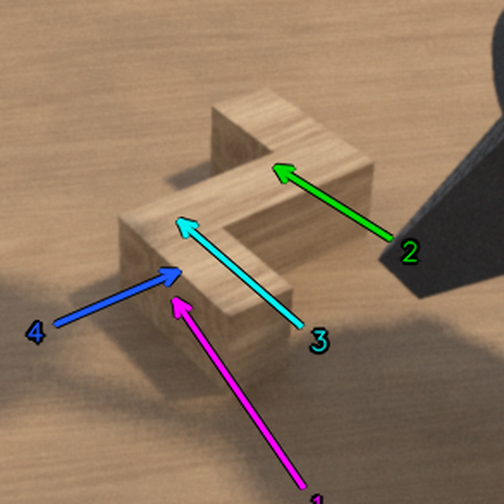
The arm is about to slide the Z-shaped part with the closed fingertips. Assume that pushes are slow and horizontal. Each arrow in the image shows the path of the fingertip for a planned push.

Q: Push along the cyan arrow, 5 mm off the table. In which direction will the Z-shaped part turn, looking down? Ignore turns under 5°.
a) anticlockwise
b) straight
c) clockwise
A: c
